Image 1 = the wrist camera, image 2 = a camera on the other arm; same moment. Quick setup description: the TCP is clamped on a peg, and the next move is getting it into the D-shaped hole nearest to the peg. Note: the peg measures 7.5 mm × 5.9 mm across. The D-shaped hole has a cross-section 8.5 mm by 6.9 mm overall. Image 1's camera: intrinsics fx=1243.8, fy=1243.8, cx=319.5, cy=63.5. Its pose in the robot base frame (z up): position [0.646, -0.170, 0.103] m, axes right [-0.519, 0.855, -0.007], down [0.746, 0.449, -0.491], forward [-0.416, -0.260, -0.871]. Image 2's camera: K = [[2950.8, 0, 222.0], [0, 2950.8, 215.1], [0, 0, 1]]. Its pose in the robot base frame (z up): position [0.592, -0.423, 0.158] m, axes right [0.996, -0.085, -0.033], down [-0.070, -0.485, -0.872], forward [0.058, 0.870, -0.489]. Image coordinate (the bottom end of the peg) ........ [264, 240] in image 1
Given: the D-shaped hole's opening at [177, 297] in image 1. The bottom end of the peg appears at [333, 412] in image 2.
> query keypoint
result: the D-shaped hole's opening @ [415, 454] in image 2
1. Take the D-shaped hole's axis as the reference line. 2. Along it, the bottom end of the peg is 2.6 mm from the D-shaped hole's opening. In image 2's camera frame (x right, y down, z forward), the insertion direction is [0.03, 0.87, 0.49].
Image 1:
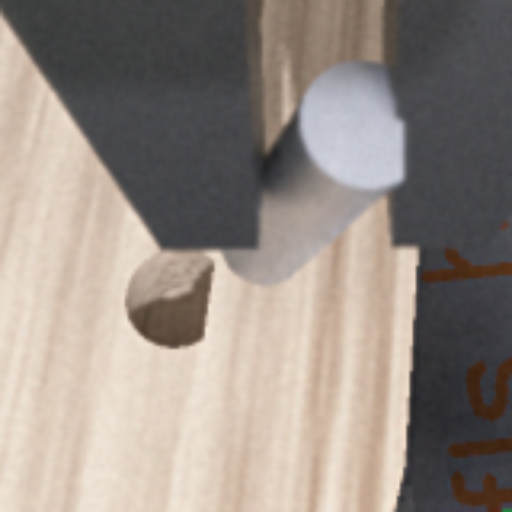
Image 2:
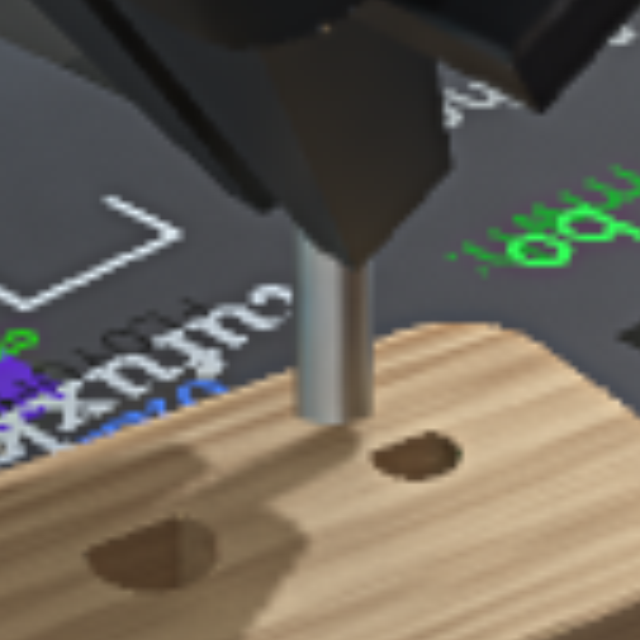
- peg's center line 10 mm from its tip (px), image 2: [332, 308]
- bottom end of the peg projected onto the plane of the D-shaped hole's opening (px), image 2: [334, 435]
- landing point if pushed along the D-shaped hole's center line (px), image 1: [266, 251]
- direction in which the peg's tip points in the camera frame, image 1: [-0.21, 0.32, 0.92]
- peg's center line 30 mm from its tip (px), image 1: [348, 143]
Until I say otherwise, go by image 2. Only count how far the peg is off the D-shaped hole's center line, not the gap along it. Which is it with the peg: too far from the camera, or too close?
Too far from the camera, 3 mm.
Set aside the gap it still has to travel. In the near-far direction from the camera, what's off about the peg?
It's too far from the camera.
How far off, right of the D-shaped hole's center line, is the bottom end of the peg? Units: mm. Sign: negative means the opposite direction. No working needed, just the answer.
-8
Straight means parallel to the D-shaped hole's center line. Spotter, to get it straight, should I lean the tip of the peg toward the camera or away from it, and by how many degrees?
Away from the camera, 16°
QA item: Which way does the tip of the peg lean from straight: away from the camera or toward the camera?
The tip leans 16° toward the camera.
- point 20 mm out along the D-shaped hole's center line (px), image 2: [415, 267]
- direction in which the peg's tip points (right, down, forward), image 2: [0.02, 0.97, 0.23]
